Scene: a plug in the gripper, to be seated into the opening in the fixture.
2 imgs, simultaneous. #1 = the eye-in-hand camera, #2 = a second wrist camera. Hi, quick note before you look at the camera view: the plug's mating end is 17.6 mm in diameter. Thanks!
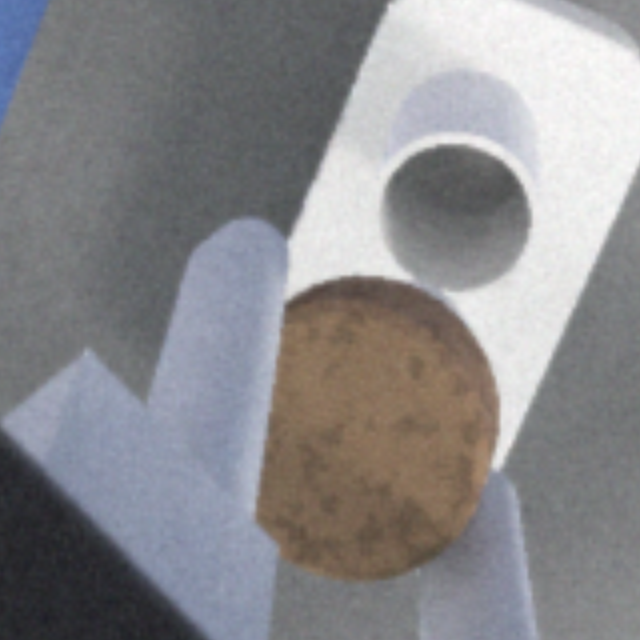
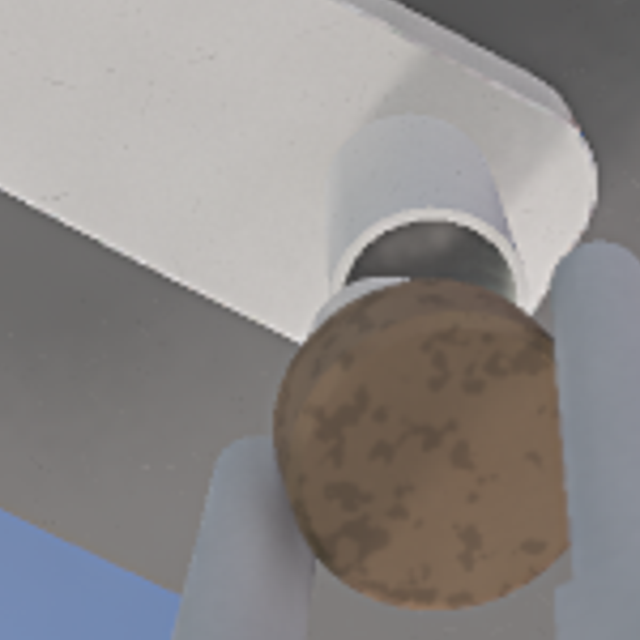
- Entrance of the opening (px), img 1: (454, 217)
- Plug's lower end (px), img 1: (408, 346)
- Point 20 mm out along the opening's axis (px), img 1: (447, 274)
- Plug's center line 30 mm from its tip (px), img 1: (347, 439)
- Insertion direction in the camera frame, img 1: [0.12, -0.12, 0.99]
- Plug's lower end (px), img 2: (381, 350)
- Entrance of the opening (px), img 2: (429, 302)
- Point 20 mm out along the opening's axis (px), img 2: (444, 378)
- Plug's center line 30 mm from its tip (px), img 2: (447, 463)
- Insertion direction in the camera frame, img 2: [-0.05, -0.13, 0.99]
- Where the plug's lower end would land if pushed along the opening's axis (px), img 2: (371, 261)
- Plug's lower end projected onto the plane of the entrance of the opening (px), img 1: (421, 269)
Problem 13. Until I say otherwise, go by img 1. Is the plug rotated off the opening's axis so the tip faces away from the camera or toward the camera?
Away
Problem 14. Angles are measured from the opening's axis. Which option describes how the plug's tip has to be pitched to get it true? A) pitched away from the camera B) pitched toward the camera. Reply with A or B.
B
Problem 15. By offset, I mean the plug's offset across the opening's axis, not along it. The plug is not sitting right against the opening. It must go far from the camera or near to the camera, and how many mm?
Near to the camera, by 7.1 mm.
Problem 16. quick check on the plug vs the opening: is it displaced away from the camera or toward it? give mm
away from the camera, 7.1 mm
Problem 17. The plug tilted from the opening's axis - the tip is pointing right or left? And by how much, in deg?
Right, 7°
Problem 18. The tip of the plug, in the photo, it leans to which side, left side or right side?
right
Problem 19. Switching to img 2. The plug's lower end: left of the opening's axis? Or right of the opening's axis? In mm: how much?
Left, 5.3 mm
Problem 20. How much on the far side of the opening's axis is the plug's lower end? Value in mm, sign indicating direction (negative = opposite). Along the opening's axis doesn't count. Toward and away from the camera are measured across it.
-5.6
